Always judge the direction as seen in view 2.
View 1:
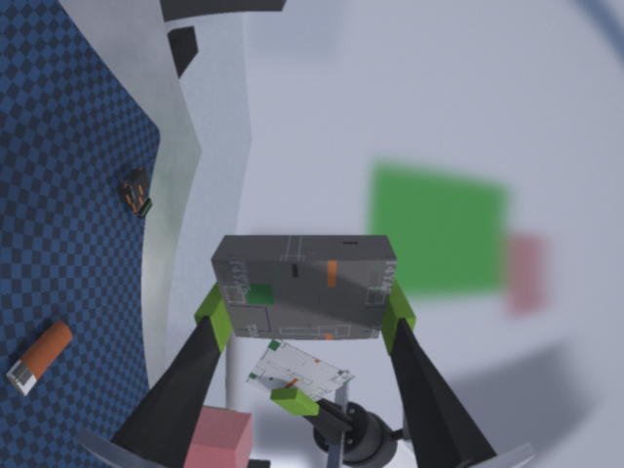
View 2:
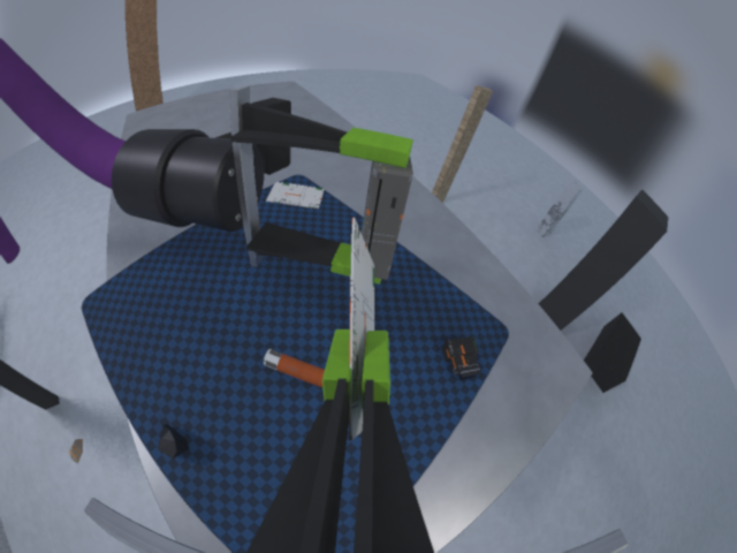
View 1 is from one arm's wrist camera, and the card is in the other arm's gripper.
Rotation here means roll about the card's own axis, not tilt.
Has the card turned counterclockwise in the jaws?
Yes
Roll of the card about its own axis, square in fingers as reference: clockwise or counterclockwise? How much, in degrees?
Counterclockwise, 8°
